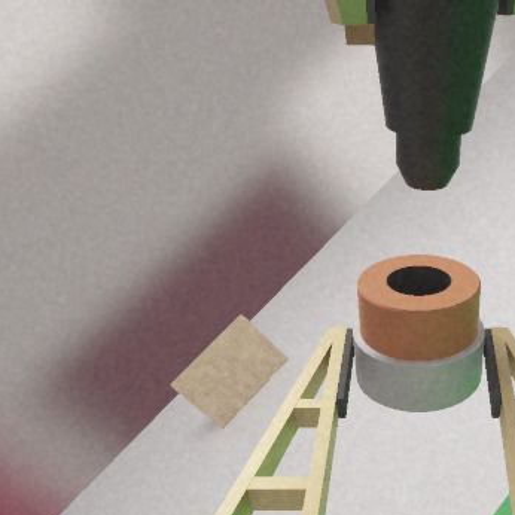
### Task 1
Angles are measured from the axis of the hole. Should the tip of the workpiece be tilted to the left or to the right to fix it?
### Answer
The tip should be tilted to the right.
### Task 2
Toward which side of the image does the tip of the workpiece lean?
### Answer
Left
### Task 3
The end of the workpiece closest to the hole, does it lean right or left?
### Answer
It leans left.
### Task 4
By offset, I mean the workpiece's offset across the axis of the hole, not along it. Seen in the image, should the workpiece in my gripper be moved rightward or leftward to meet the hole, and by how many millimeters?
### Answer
Leftward, 1.5 mm
